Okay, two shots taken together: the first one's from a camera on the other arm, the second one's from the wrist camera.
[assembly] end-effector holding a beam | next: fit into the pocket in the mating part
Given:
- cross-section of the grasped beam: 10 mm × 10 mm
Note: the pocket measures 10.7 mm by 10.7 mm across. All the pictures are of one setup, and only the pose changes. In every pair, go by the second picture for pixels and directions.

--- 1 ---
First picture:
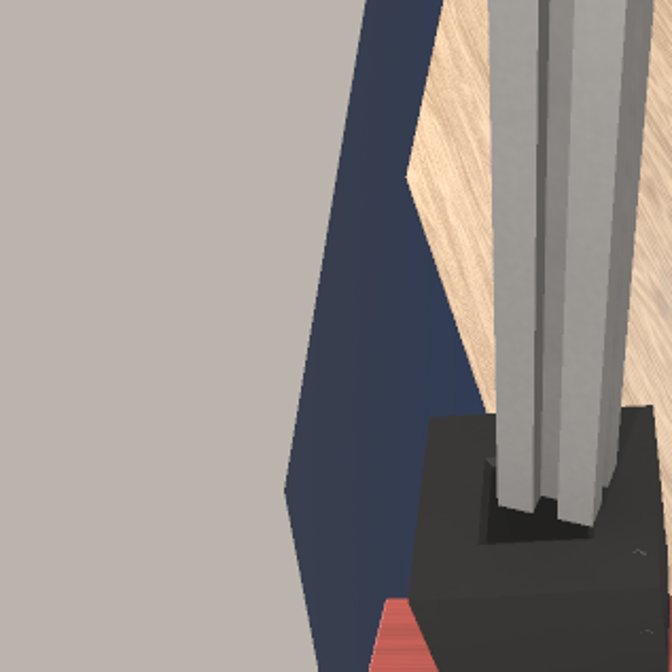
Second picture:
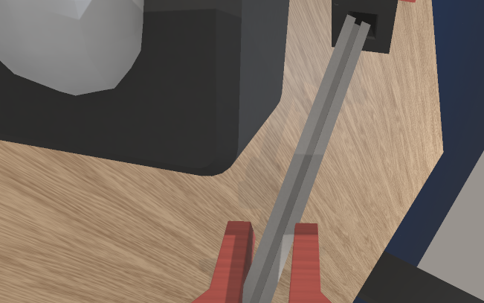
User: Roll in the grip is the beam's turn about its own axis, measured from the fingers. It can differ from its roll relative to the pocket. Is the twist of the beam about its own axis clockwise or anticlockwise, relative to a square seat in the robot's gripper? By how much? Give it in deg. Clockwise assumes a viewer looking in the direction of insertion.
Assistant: clockwise, 13 degrees
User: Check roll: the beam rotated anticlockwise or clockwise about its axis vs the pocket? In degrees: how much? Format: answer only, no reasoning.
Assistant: clockwise, 14 degrees

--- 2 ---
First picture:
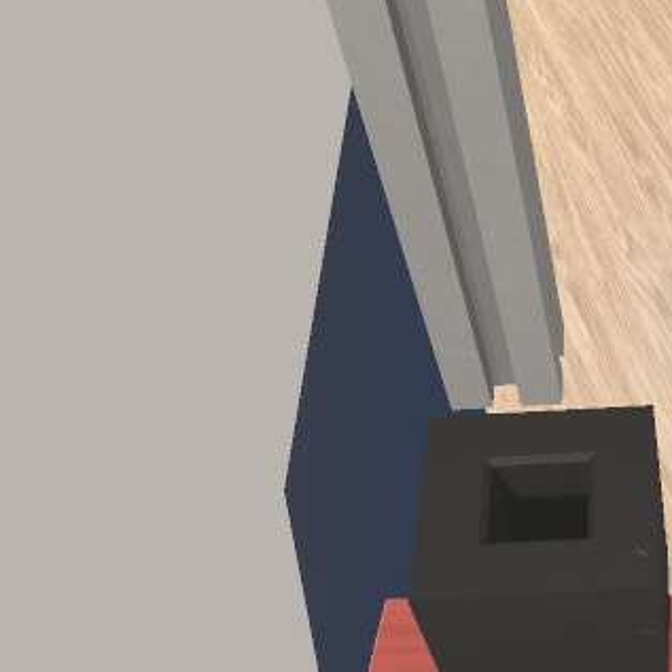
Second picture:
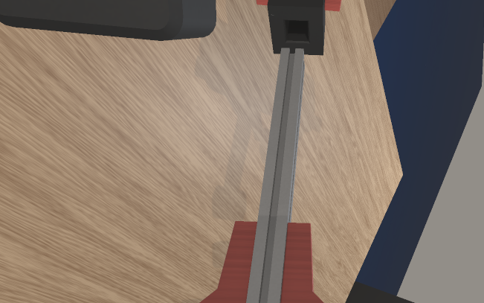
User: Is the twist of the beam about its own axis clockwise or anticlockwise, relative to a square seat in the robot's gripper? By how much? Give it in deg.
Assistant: 0 degrees
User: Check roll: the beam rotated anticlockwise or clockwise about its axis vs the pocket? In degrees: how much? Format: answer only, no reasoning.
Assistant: 0 degrees
